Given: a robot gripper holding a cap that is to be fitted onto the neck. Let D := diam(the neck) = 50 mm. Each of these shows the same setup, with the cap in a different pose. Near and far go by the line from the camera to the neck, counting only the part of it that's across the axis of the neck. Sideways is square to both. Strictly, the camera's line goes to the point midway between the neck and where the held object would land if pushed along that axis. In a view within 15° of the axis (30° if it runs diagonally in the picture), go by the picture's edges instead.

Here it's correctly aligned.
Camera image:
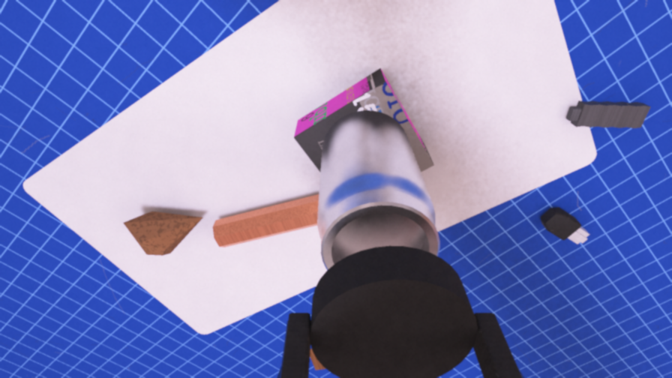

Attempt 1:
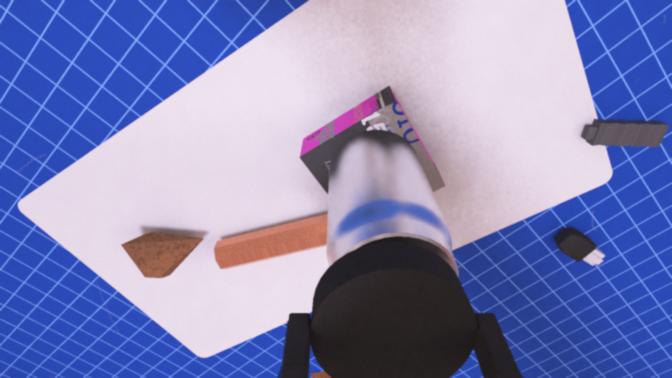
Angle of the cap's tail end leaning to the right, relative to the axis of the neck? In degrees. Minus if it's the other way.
1
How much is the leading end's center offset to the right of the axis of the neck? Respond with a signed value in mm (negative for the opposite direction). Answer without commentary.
-4

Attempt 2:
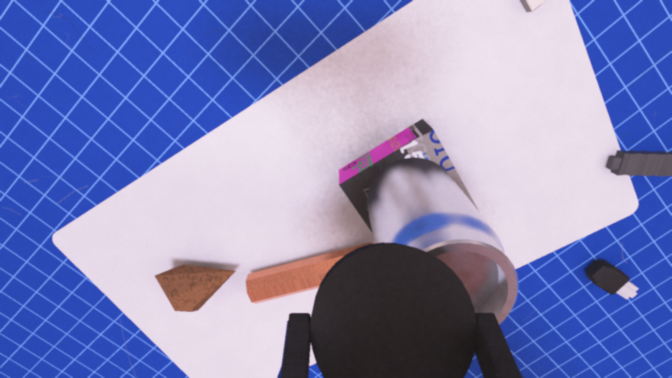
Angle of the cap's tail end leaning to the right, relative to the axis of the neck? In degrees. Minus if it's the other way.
9
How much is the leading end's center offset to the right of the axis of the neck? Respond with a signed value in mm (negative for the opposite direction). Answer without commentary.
-27

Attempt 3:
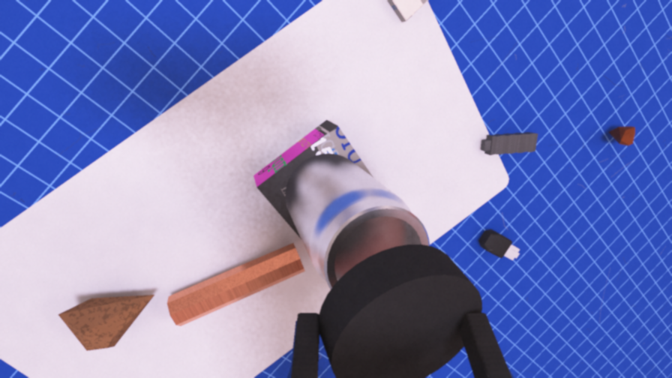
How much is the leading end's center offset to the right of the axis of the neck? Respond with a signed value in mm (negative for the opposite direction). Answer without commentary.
-7

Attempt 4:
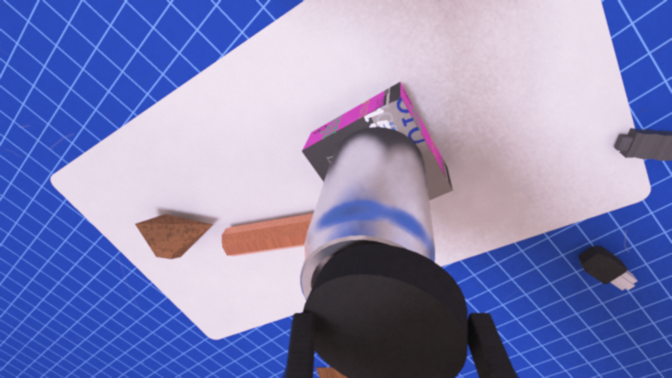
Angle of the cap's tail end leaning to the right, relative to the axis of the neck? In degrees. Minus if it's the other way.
-8
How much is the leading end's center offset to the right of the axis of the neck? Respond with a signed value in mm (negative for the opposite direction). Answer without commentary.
9

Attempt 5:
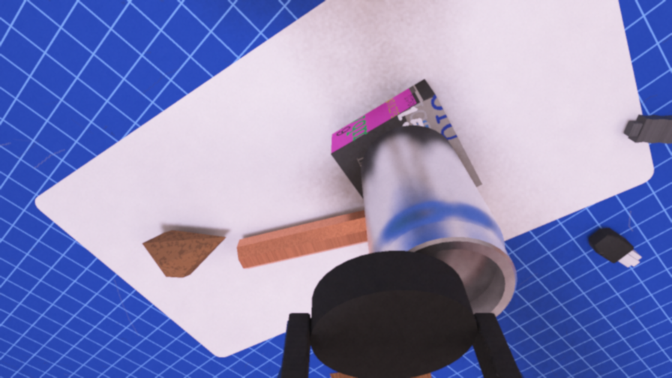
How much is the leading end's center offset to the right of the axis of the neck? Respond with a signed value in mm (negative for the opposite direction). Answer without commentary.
-22

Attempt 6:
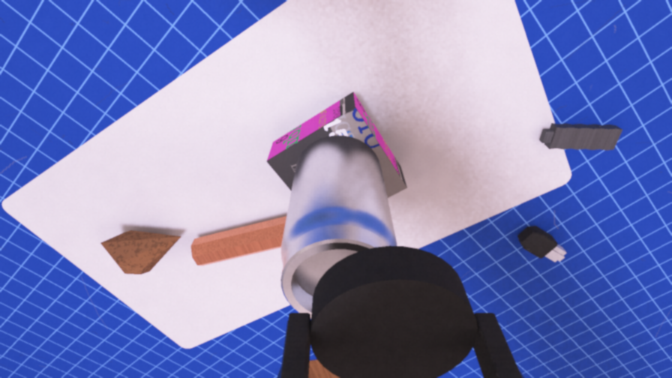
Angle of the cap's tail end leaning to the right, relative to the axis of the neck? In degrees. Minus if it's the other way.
0
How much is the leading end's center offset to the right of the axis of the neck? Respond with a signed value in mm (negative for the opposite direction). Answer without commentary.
18

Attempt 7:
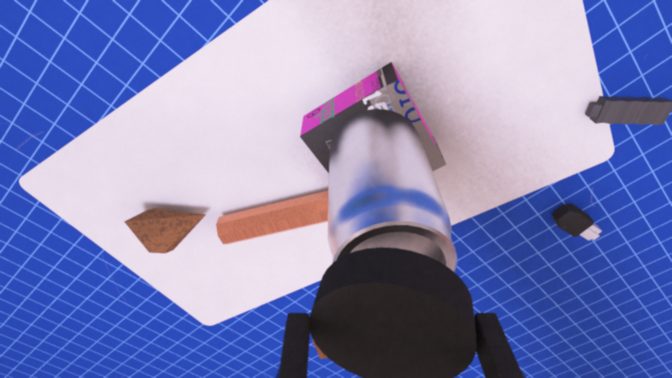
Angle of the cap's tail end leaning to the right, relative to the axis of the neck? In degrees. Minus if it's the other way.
-12
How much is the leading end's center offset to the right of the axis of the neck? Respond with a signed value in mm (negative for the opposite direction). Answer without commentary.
-2
